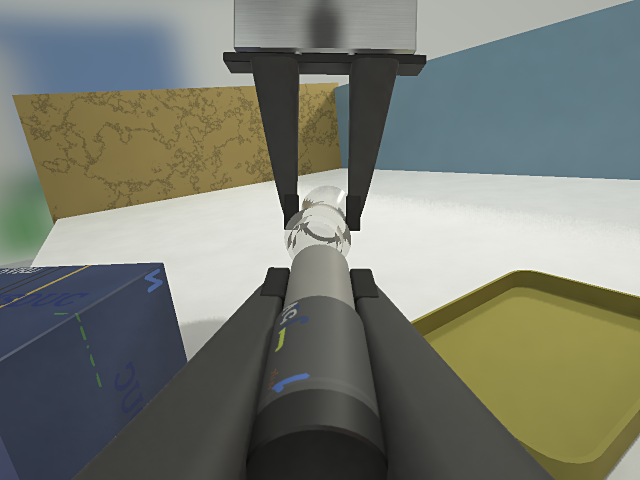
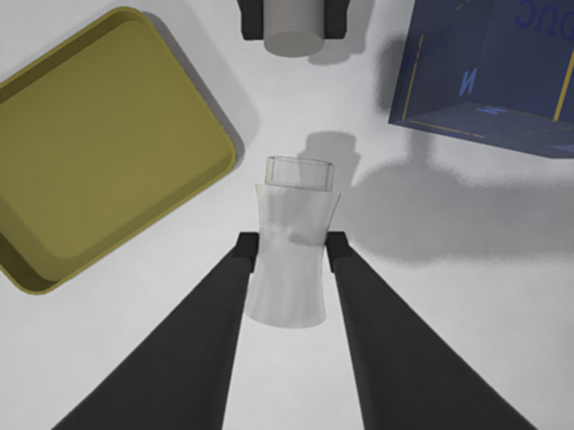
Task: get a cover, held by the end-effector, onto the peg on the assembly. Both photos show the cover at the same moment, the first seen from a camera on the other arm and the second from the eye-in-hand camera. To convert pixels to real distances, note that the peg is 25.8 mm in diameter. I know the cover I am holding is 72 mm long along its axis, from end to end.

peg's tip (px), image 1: (319, 271)
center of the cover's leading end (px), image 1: (314, 247)
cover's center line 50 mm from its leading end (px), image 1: (324, 221)
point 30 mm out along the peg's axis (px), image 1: (320, 245)
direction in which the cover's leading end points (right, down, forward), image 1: [-0.13, 0.34, -0.93]
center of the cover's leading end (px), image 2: (301, 161)
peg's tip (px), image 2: (293, 45)
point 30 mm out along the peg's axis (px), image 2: (294, 116)
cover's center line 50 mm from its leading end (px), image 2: (288, 265)
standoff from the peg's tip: 48.6 mm
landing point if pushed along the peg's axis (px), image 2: (301, 54)
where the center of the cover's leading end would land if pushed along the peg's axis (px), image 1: (312, 288)
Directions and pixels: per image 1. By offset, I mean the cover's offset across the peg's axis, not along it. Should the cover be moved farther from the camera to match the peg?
No
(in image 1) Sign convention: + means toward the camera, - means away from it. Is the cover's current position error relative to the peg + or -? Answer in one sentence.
The error is -.
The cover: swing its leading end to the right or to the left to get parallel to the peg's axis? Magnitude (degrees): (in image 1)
right, 7 degrees
